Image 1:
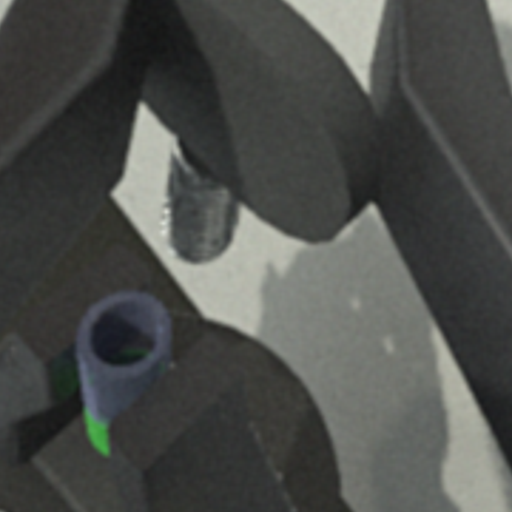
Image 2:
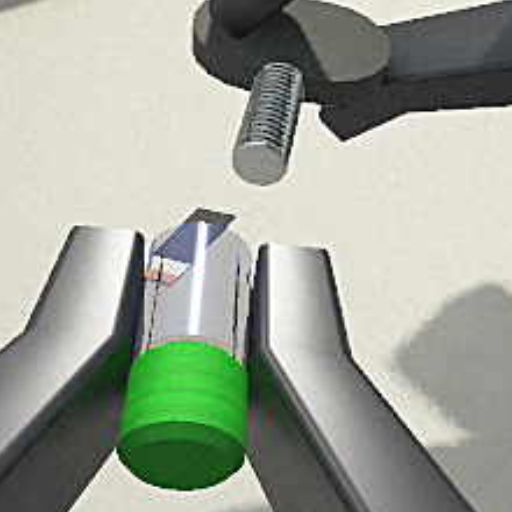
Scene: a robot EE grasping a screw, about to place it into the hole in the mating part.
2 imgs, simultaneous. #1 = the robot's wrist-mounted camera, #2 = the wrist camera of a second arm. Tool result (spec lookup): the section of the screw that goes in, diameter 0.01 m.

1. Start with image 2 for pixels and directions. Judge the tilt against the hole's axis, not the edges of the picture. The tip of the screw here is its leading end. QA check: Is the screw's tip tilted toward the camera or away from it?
The tip is tilted 2° away from the camera.

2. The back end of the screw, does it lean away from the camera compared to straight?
No
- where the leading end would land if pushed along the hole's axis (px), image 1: [195, 336]
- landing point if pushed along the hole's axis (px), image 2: [254, 297]

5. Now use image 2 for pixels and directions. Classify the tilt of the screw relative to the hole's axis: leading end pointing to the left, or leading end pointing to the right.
left
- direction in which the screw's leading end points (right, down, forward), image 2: [-0.16, 0.72, -0.68]
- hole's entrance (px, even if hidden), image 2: [200, 259]
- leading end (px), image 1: [198, 230]
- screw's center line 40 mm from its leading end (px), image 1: [230, 64]
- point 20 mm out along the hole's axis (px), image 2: [209, 164]
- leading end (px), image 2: [258, 166]

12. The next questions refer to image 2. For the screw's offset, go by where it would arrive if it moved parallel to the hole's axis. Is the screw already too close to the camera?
No
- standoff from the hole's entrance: 2.91 cm
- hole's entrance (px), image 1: [124, 333]
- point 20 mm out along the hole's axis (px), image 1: [120, 262]

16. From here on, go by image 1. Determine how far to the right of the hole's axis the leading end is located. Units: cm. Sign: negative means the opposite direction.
1.05
